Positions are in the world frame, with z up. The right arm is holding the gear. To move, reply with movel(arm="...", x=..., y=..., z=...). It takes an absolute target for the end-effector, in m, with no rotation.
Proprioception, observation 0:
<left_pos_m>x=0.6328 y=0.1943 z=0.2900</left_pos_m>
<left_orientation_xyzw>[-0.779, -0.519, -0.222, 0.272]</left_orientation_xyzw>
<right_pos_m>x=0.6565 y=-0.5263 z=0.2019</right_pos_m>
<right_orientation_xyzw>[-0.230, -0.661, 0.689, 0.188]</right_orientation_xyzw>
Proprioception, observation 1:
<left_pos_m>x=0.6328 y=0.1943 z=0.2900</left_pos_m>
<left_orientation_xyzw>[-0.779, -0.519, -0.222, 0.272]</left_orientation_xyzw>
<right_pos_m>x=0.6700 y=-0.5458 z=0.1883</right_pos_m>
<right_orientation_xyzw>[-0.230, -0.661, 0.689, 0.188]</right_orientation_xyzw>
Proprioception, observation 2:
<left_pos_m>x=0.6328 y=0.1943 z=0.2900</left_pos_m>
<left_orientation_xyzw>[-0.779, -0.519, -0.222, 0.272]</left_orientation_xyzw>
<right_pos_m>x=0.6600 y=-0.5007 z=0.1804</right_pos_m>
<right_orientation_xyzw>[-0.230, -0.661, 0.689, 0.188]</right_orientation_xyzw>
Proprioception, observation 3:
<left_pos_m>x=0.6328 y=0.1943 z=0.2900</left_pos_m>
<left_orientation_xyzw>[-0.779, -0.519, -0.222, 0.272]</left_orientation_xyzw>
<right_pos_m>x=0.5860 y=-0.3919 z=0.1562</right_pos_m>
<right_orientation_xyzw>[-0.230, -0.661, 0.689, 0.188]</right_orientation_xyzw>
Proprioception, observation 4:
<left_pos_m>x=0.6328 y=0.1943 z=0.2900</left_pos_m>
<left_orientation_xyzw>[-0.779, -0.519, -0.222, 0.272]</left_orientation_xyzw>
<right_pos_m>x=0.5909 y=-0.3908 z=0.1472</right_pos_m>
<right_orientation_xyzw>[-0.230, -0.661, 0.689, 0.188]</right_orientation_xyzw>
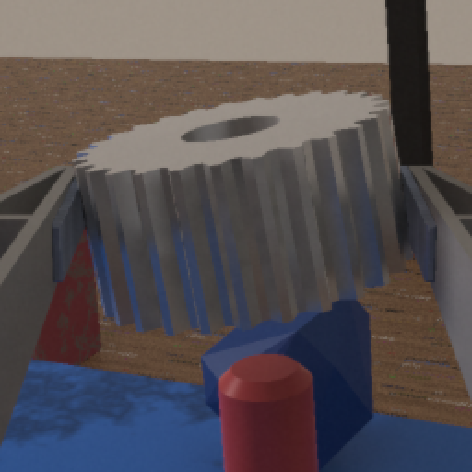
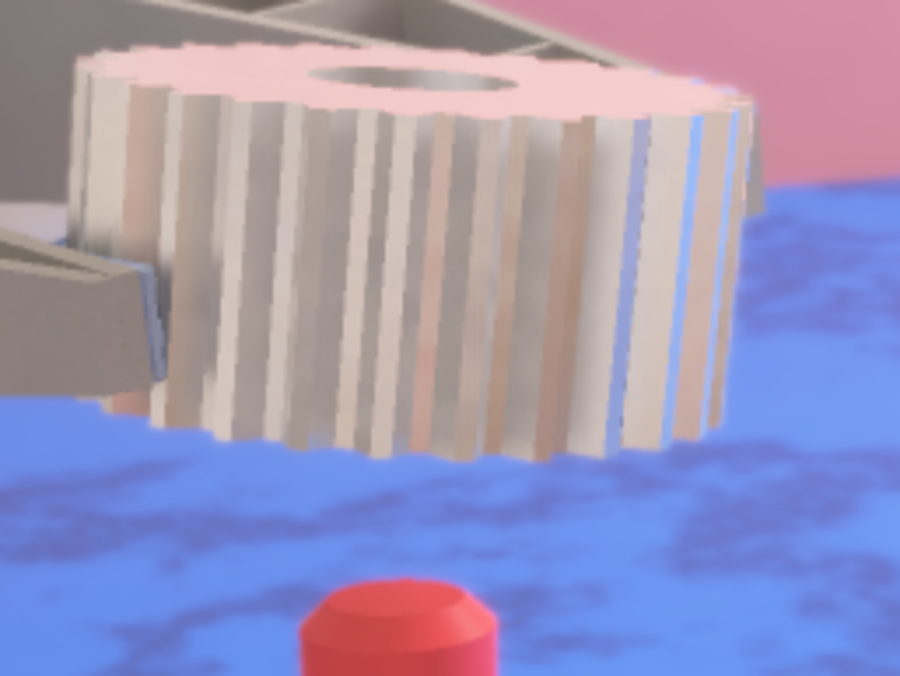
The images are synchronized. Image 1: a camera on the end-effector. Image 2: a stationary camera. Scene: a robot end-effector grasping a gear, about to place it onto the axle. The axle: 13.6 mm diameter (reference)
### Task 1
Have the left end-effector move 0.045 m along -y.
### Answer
movel(arm="left", x=0.6328, y=0.1493, z=0.2900)
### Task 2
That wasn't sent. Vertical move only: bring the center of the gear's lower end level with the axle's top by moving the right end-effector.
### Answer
movel(arm="right", x=0.5909, y=-0.3908, z=0.1330)
